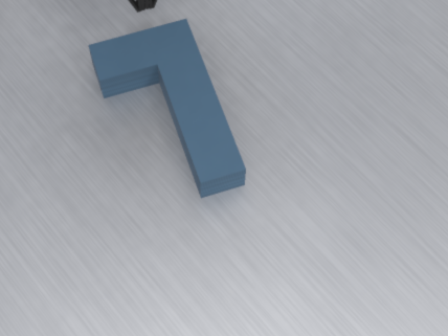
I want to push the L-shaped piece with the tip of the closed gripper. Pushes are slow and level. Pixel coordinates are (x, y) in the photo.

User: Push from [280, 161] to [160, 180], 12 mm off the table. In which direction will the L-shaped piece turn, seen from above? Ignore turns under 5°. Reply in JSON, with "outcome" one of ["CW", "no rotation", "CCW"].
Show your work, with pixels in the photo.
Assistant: In the photo, it goes mostly left.
The center of mass is at [176, 95].
The push's line passes below the center of mass.
Pushing left, below the center of mass, turns it clockwise.
Answer: {"outcome": "CW"}
